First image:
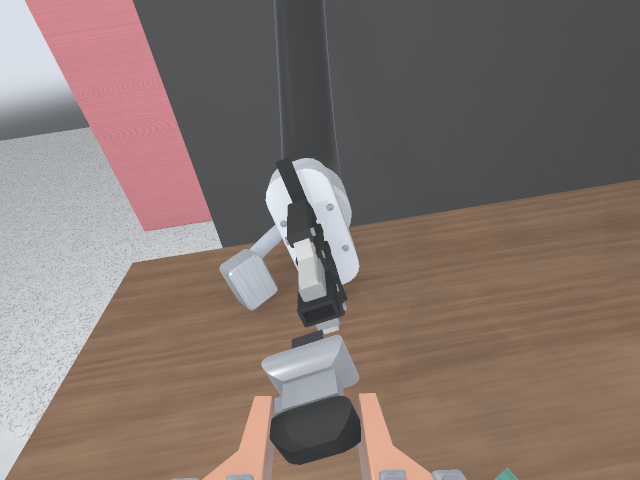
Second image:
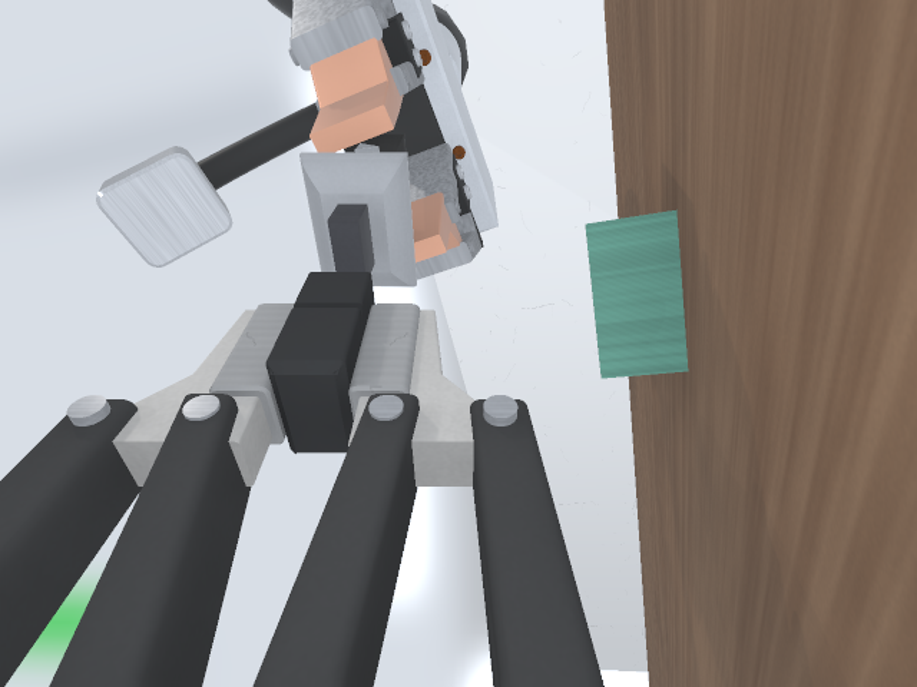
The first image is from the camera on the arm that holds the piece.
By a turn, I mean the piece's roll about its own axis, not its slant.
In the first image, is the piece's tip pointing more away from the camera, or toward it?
away
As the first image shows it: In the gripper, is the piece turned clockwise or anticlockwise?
anticlockwise
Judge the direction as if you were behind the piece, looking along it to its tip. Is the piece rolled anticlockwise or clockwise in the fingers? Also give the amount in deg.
anticlockwise, 19°
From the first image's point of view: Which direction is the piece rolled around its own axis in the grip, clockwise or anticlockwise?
anticlockwise
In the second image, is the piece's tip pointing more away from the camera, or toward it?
toward
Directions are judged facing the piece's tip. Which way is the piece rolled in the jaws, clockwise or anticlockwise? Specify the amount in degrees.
clockwise, 19°
